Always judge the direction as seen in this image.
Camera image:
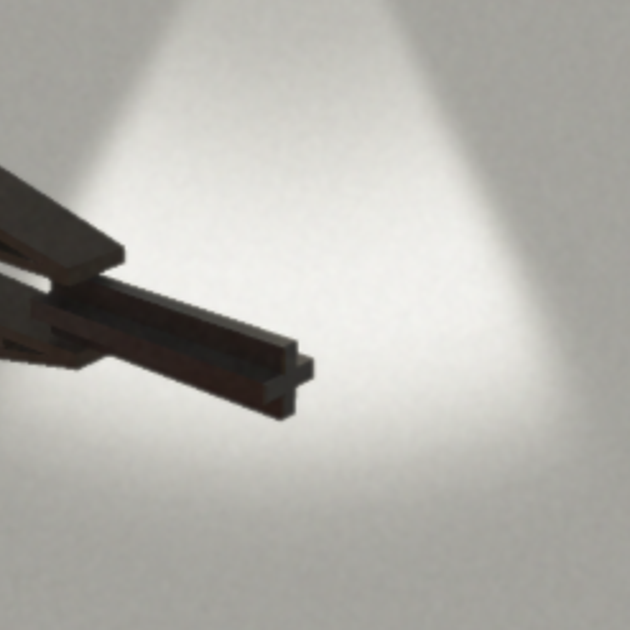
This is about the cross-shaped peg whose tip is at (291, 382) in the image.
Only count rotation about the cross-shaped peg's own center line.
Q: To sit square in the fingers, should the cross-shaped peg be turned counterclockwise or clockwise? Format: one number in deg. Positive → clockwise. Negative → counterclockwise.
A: -4
